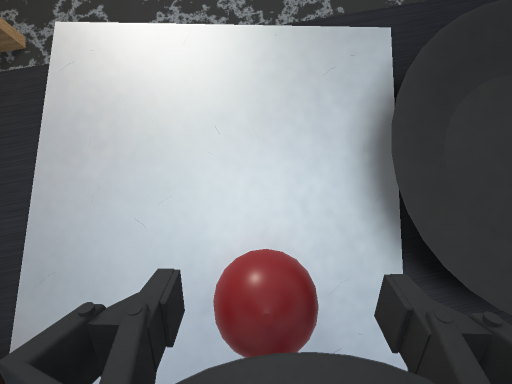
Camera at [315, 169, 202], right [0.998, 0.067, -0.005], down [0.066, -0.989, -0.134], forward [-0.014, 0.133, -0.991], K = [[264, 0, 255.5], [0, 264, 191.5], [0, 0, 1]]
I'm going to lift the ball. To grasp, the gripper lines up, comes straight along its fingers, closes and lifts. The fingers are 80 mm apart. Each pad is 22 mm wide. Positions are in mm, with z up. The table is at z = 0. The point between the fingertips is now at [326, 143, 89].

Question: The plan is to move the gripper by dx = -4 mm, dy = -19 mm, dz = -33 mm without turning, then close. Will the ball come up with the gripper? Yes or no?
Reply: No

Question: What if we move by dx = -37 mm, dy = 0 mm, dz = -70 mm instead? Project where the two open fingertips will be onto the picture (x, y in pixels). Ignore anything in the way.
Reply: [157, 262] and [276, 264]

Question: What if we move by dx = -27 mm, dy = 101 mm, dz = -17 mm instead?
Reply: [160, 80] and [312, 83]

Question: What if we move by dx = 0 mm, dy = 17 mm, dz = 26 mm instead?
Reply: [165, 256] and [415, 262]

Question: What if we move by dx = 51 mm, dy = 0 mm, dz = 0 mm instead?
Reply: [308, 299] and [505, 304]

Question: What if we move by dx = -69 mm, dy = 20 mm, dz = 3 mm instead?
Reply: [20, 230] and [214, 234]

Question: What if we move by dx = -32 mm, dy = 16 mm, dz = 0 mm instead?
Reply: [111, 246] and [301, 250]

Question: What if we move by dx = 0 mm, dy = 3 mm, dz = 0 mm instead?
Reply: [183, 283] and [378, 288]
